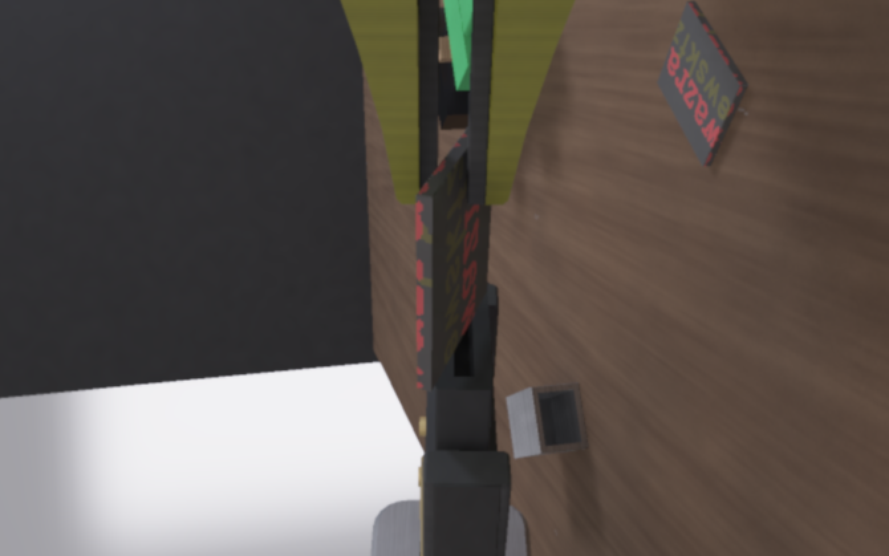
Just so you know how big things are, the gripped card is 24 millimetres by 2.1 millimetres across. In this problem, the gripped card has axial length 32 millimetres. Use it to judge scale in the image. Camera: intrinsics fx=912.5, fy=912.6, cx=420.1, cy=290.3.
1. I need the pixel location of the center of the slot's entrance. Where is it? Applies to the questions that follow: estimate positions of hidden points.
(462, 321)
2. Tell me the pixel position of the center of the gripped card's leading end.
(454, 338)
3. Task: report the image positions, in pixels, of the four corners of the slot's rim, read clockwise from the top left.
(452, 273), (470, 273), (474, 377), (453, 376)
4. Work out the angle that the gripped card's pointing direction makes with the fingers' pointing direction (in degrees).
0°
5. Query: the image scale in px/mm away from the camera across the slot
4.2
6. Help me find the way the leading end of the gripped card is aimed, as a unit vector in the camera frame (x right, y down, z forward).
[0.00, 0.78, 0.62]
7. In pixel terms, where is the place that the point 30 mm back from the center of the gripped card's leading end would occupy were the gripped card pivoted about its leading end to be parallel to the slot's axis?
(458, 162)
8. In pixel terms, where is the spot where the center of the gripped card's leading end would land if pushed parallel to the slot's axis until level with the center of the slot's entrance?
(453, 349)
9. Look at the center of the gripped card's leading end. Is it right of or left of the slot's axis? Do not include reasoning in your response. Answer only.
Left
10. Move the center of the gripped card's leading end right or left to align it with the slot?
Right
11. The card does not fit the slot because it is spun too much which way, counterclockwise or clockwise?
clockwise
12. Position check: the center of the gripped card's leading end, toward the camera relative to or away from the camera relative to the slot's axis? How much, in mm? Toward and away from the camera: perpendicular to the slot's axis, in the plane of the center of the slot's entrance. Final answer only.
Toward, 6.5 mm
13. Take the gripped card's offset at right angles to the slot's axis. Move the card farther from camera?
Yes
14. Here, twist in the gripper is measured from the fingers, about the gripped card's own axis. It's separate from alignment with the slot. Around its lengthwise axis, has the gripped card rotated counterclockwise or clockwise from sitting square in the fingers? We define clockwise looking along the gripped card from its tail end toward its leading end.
Clockwise
